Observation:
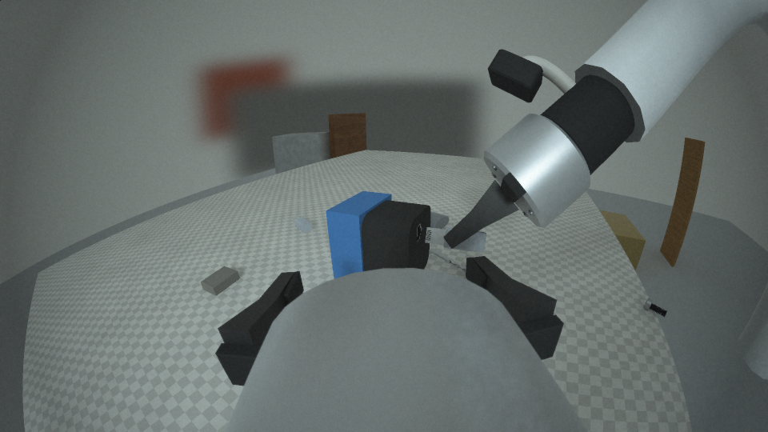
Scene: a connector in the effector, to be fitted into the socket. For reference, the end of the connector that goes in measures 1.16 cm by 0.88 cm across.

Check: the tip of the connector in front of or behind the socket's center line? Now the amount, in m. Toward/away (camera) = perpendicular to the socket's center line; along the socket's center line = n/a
Hard to tell from this view: probably between 0.0030 m in front and 0.0090 m behind. A closer look or another angle would help.
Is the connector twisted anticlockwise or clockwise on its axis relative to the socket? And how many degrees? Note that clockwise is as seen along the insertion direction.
Can't tell exactly from this view: probably between 26° clockwise and 6° anticlockwise. I'd look again from closer, or from another side.
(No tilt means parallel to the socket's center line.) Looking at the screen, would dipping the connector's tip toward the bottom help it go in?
No
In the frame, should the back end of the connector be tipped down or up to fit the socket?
down
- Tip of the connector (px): (426, 234)
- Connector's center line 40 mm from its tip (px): (478, 241)
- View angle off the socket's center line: 74°
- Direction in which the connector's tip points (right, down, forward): [-0.93, -0.12, 0.35]
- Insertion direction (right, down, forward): [-0.91, -0.14, 0.38]
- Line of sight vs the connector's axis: 77°
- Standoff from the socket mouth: 0.0071 m
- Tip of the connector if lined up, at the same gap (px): (427, 234)
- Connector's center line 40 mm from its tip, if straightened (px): (478, 243)
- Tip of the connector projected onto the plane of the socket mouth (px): (418, 233)
